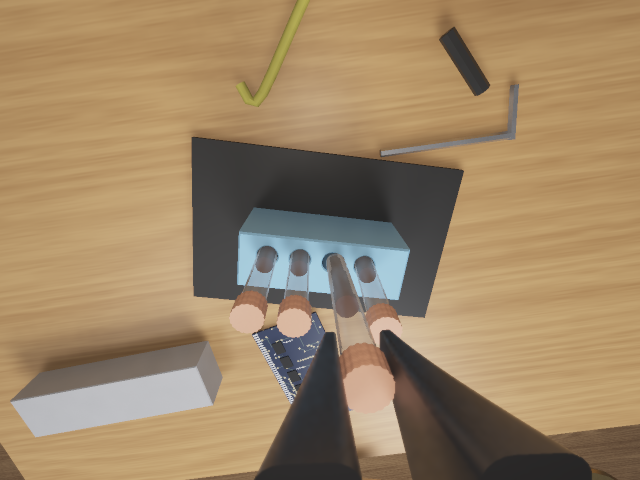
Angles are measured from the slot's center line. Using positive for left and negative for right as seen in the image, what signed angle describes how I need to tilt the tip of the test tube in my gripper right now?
-2°

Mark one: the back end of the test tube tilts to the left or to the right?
right

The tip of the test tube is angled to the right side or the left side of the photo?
It is angled to the left side.

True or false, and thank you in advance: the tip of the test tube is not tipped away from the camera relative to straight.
False

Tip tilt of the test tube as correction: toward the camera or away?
As correction, the tip should be tilted 8° toward the camera.

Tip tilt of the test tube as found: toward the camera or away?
As found, the tip is tilted 8° away from the camera.

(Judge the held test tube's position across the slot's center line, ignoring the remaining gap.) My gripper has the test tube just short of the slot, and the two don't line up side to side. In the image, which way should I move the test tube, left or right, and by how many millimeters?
Left, 1.6 mm

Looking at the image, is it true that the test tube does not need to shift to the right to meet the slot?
Yes
